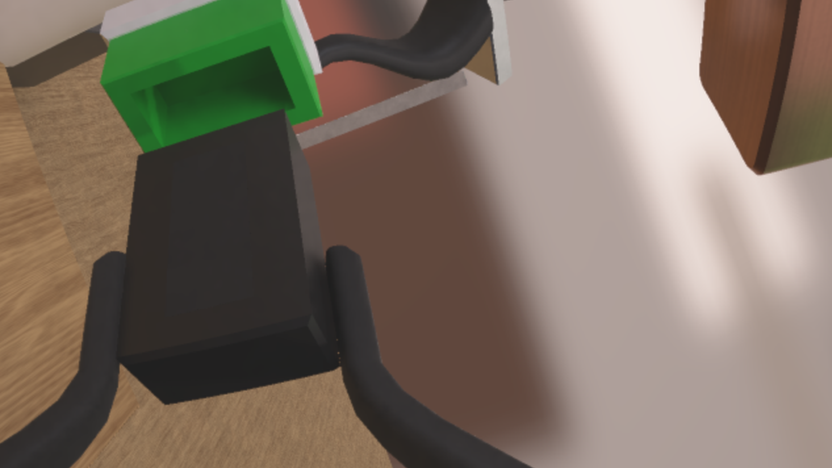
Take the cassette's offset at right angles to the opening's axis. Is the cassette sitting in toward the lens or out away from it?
out
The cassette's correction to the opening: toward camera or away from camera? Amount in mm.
Toward camera, 3 mm.
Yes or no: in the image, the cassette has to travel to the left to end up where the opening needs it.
Yes
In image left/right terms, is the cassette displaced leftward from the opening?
No
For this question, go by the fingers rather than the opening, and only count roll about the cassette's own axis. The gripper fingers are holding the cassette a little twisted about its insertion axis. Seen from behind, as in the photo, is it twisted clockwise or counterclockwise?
Counterclockwise
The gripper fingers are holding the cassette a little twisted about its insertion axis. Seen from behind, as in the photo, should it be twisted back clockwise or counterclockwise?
Clockwise
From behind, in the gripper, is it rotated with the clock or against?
against
